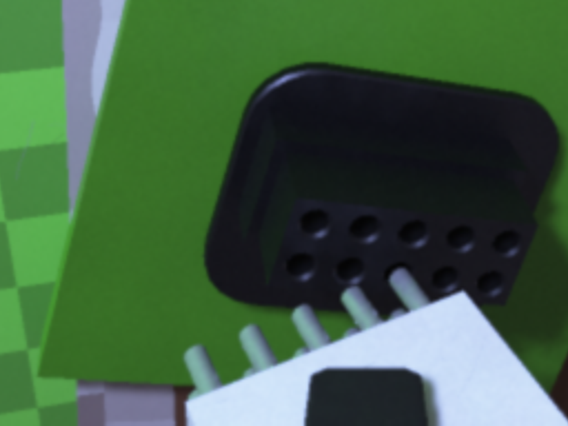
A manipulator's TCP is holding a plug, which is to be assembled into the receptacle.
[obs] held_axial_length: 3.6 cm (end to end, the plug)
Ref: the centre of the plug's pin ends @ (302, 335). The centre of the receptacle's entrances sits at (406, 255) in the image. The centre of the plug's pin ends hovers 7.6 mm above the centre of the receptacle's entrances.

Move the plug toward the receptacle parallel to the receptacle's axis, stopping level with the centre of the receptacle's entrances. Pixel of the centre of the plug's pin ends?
(294, 296)
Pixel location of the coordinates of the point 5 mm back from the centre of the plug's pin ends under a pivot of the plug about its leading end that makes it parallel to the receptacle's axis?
(307, 362)
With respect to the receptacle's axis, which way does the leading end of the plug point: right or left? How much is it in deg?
15 deg left
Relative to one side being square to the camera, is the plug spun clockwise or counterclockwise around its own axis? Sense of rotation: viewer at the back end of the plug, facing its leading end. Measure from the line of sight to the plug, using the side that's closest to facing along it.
Clockwise
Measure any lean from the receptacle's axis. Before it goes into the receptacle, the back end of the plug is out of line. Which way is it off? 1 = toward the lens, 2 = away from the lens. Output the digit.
2
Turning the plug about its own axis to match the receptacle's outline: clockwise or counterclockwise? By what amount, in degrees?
17 deg clockwise
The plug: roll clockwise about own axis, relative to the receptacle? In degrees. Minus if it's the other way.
-17
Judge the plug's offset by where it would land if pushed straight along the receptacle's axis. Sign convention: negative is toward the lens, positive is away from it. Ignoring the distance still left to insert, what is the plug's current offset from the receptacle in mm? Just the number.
1.1
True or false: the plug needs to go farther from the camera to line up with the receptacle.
False
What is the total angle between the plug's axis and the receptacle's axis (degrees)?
15
